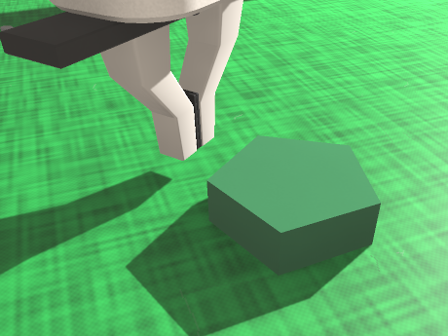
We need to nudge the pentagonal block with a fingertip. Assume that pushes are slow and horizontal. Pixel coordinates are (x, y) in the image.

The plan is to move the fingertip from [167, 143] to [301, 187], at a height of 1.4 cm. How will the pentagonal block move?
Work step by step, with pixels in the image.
In the image, it goes mostly right.
The center of mass is at [293, 196]. Projected to the push's height, it's at [293, 185].
The push's line passes through the center of mass.
Pushing right, through the center of mass, slides it with almost no turn.
Answer: It slides along with almost no turn.
